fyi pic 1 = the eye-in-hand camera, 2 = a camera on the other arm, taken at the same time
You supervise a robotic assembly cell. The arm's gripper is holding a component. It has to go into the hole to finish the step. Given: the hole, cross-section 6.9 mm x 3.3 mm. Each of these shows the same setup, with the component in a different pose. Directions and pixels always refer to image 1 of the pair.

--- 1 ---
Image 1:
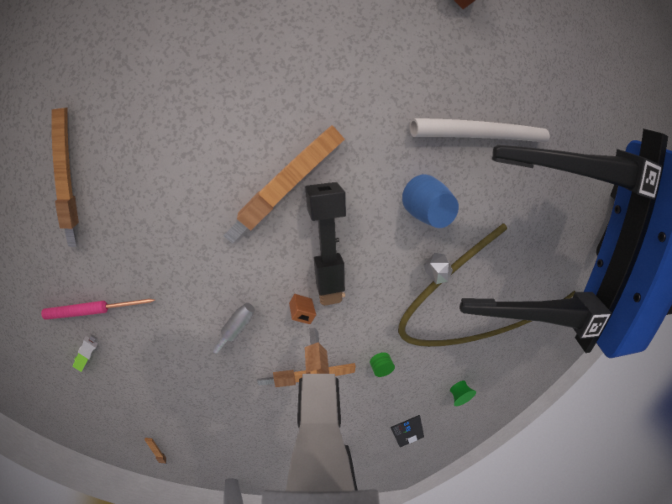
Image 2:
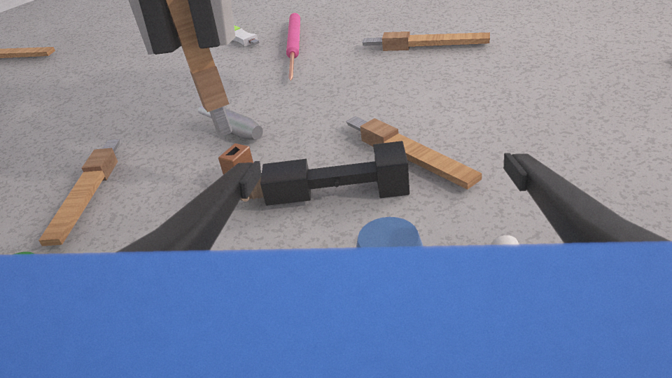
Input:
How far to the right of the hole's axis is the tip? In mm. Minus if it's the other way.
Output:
3.6
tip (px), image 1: (314, 330)

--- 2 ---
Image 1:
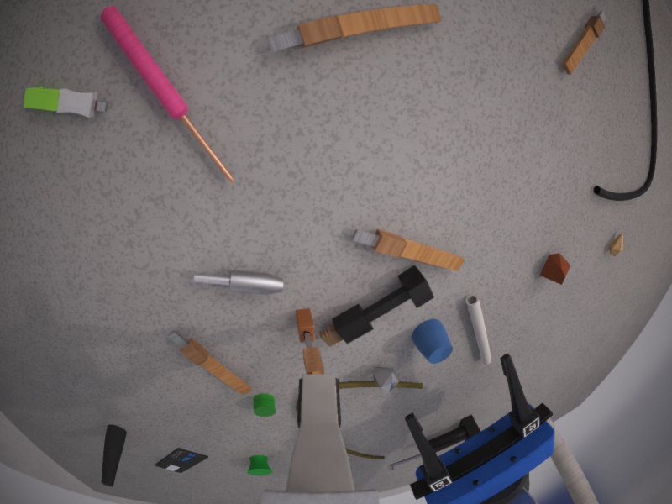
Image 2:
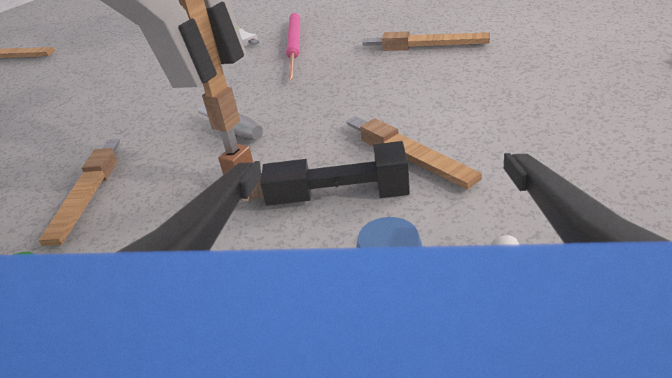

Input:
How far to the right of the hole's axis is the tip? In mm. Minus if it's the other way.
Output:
0.0

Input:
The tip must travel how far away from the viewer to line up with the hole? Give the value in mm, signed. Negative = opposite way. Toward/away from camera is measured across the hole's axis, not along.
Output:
0.0
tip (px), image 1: (307, 335)
